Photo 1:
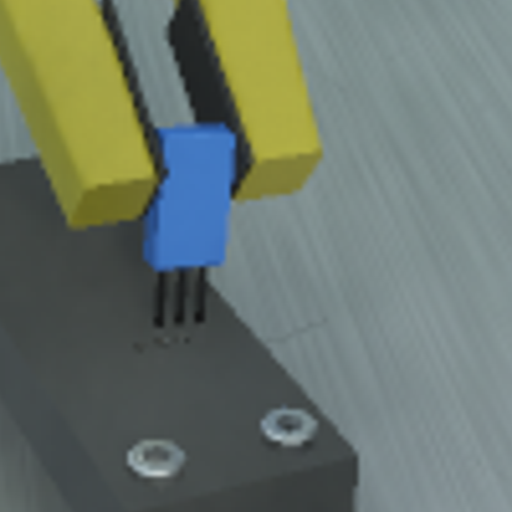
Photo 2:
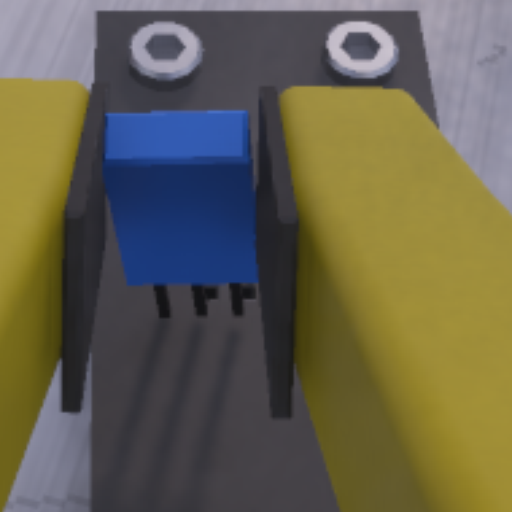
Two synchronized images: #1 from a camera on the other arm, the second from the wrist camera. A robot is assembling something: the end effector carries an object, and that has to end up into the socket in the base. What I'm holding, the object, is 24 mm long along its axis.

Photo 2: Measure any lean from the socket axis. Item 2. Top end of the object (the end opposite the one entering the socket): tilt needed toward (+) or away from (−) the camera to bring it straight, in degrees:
-8°
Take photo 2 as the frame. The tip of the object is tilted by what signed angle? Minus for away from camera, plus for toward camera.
-8°
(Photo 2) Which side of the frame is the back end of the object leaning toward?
Left
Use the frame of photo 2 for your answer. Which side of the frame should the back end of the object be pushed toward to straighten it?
Right
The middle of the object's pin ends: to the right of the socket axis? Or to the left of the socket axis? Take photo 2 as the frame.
left
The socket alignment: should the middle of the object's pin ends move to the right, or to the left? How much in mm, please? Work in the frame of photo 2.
3.0 mm right
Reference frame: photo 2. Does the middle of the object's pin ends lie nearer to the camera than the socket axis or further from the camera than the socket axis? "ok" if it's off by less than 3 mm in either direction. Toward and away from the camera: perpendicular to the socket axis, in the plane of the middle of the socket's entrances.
ok
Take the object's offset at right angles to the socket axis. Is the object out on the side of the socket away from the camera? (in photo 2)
No
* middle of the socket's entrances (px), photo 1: (160, 342)
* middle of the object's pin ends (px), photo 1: (179, 324)
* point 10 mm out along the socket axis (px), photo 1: (163, 266)
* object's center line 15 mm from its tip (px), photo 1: (188, 201)
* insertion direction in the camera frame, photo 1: [-0.01, 0.91, 0.41]
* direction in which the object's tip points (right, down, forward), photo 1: [-0.06, 0.97, 0.25]
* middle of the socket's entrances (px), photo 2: (246, 291)
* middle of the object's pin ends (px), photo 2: (201, 311)
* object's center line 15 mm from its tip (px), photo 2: (185, 206)
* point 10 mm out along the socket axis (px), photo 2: (253, 205)
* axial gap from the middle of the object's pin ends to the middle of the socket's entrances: 0.5 mm
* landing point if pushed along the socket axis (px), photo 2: (201, 315)
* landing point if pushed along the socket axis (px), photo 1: (178, 327)
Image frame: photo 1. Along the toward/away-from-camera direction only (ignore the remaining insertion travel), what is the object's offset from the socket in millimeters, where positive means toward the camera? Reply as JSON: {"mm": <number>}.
{"mm": -3.1}
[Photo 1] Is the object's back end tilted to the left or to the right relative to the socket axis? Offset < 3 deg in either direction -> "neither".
neither
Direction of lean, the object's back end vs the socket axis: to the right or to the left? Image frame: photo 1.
right
